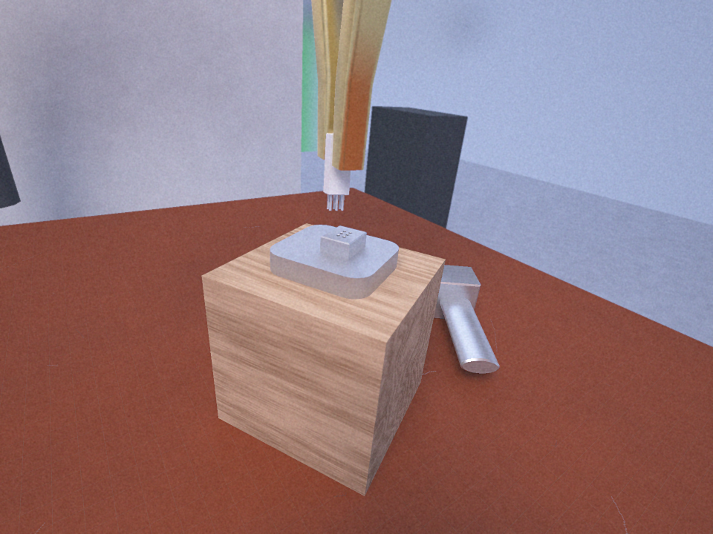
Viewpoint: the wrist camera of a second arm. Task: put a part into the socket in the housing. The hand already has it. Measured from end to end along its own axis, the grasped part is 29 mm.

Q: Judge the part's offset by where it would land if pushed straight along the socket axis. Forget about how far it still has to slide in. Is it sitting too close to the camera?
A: No
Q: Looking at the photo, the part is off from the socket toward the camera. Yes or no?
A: No
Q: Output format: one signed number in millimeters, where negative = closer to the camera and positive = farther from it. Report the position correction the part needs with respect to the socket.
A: -9.2
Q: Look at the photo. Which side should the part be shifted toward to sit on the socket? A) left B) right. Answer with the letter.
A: B
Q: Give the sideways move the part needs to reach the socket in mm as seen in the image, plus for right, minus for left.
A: +4.2 mm
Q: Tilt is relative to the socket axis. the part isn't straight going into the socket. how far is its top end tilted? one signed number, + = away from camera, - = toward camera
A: +7°
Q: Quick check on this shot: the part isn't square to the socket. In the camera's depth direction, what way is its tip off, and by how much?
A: Toward the camera, 7°
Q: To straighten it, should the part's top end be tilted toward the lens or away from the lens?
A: Toward the lens, 7 degrees.
